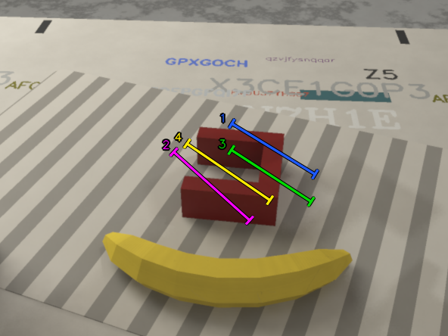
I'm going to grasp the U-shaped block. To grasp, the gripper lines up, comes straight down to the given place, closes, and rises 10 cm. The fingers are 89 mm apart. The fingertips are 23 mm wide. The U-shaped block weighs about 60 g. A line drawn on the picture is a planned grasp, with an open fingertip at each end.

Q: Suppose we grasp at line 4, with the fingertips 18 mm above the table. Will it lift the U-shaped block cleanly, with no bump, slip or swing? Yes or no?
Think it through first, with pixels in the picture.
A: Open fingertips: [187, 143] and [269, 200]
Way in: a finger hits the U-shaped block at [262, 196].
Answer: No
